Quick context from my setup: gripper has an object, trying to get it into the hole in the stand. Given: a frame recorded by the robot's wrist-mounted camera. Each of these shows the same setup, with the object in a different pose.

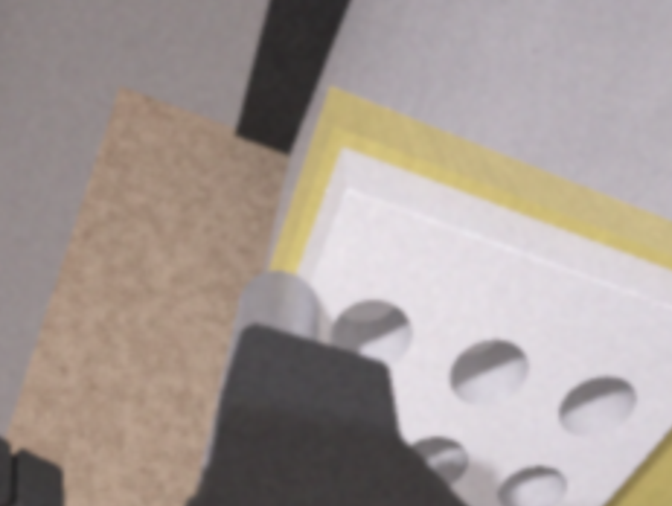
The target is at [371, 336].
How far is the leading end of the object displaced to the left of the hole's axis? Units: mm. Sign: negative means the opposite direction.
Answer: 14.0
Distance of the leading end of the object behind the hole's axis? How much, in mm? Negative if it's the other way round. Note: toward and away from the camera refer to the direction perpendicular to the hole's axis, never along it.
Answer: -6.0
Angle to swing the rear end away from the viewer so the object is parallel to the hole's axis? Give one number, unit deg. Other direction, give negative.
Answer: 1.7
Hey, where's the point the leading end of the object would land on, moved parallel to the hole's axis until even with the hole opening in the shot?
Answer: [279, 306]

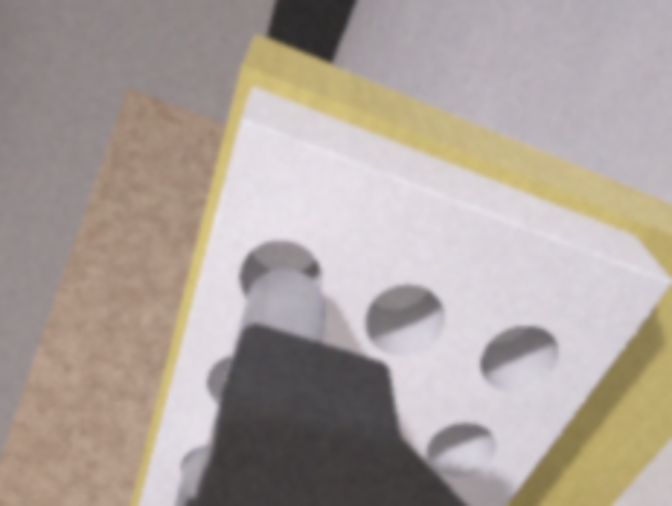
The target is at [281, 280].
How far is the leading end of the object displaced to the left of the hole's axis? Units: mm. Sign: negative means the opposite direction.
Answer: -1.2
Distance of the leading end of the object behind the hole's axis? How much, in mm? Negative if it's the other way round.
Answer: 2.0
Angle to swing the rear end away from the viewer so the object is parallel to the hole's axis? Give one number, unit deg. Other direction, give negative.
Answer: 0.7
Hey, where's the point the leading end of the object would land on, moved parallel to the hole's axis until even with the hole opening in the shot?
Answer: [287, 292]

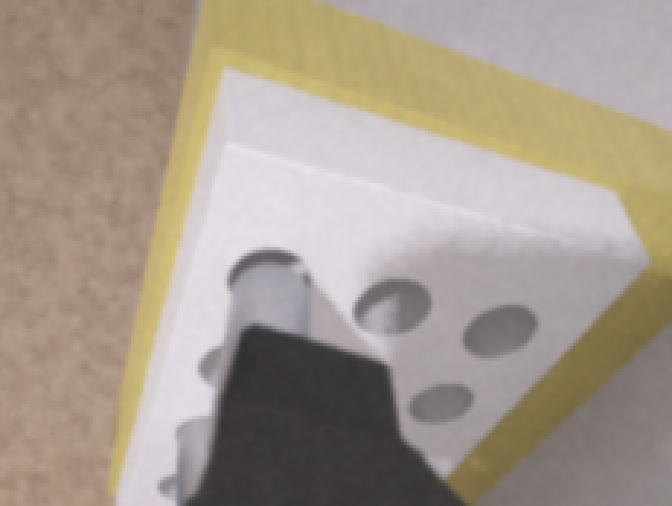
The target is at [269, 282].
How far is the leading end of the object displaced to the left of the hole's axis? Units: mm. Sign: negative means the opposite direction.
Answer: 0.0
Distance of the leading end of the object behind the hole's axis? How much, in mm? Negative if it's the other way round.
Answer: 0.0
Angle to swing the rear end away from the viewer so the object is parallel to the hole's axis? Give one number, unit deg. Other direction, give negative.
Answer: 16.2
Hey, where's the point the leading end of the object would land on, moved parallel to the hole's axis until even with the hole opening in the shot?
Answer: [269, 282]

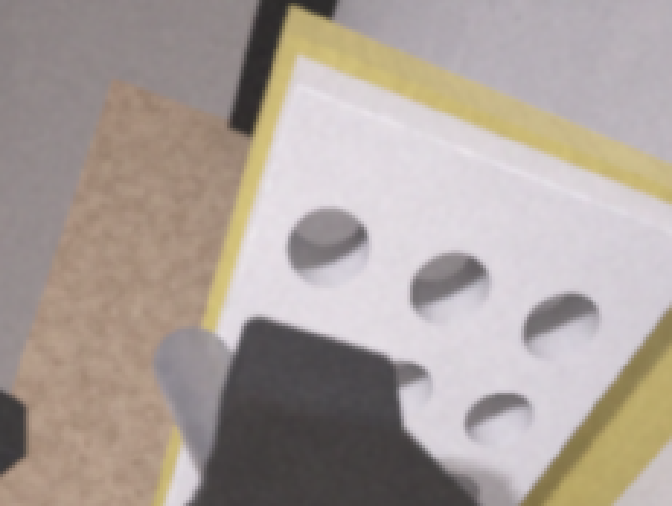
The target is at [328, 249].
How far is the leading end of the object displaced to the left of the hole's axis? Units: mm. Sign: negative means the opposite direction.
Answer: 19.0
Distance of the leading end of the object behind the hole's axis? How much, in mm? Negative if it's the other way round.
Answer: 16.2
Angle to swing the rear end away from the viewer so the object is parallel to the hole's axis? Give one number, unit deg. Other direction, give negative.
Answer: 15.8
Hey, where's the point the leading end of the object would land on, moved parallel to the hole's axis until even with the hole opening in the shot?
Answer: [200, 327]

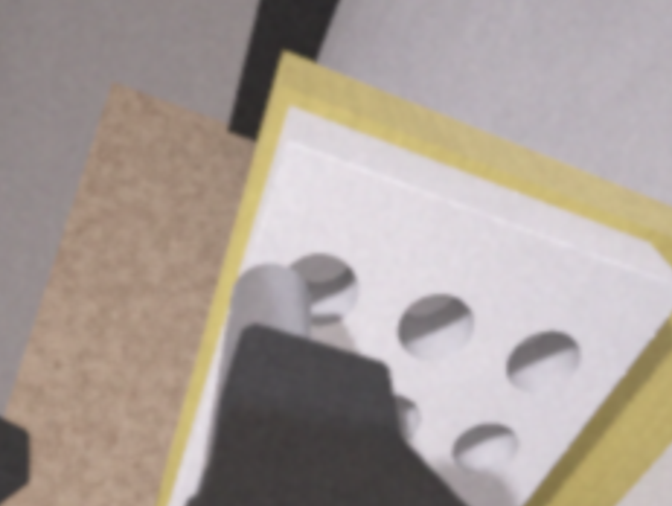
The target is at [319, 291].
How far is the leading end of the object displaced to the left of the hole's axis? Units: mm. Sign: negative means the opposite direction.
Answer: 7.4
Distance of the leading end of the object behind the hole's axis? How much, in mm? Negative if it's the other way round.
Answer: -2.4
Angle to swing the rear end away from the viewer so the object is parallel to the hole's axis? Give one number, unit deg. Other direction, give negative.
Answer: 0.0
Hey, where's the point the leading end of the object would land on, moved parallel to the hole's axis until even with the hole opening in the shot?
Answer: [272, 276]
